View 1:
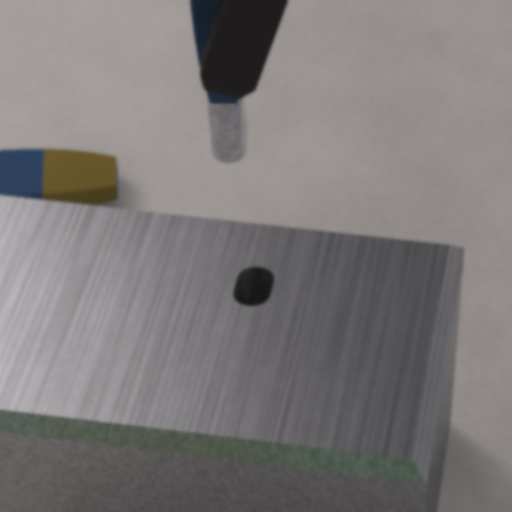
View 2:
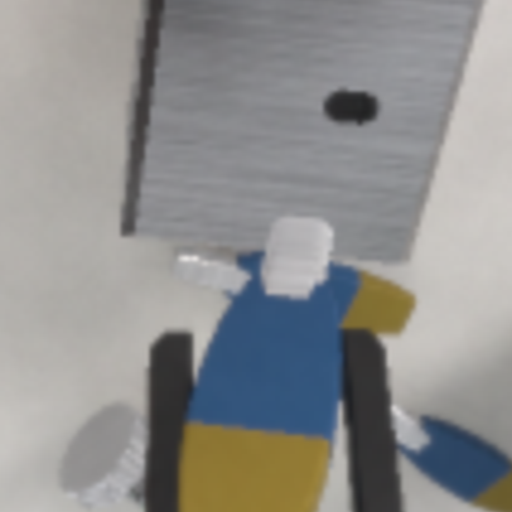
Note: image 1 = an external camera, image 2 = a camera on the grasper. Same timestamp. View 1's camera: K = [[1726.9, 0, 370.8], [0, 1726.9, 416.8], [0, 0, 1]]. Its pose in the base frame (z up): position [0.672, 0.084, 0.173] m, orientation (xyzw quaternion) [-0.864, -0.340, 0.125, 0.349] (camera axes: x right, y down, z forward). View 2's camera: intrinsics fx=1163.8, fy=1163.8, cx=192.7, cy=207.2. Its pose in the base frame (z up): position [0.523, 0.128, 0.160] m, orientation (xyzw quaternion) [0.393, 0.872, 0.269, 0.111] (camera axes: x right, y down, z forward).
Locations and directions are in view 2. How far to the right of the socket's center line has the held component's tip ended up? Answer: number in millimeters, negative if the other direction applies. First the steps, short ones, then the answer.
Tip at [302, 231], socket at [351, 107]
Gap along the axis ≈ 28.2 mm
Pushed straight in, it lands at [280, 99]
Its miss has a component of 67.8 px to the left
Scale that way ≈ 8.19 px/mm
Offset = 67.8 / 8.19 = 8.3 mm
So: -8.3

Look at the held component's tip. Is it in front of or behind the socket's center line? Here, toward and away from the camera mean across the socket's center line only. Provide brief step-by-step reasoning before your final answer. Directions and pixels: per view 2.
View 2: tip at [302, 231], socket at [351, 107]
View 1: tip at [229, 141], socket at [253, 286]
Let g be the gap along the axis, d the offset away from view 2's camera, and s the offset to the right in view 2
s ≈ -8.3 mm
In view 2 it looks 10.8 mm out along the axis: 0.5 g + 0.86 d + 0.05 s = 10.8
In view 1 it looks 15.1 mm out along the axis: 0.74 g + 0.11 d + 0.66 s = 15.1
Solving: g = 28.3 mm, d = -3.4 mm
So: In front

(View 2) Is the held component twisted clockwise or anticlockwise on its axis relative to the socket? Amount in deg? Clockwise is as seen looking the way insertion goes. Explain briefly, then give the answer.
Across its tip, its midline runs from [272, 228] to [332, 233]
Matched to the socket, that would run from [273, 224] to [331, 237]
So it's rolled about 9° anticlockwise
So: 9° anticlockwise

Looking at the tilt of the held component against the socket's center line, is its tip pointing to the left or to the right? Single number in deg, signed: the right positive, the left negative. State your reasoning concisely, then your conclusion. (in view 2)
Tip at [302, 231]
30 mm back along its center line: [258, 439]
If it were straight, that would be at [337, 443]
The difference has a component of 76.0 px to the left
At about 12.28 px/mm, that's 76.0 / 12.28 = 6.2 mm
Its rear end leans asin(6.2 / 30) = 12° that way, so its tip points to the right
So: 12
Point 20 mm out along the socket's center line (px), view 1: [248, 152]
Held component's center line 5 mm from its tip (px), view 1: [227, 109]
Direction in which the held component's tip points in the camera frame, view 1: [-0.02, 0.52, 0.85]
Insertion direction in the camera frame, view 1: [-0.02, 0.69, 0.72]
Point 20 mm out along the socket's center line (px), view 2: [375, 196]
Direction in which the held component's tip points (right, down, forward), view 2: [0.19, -0.55, 0.81]
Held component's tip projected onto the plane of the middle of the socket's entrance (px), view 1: [238, 337]

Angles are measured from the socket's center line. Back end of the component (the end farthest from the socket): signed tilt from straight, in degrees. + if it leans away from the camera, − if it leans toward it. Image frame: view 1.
-12°
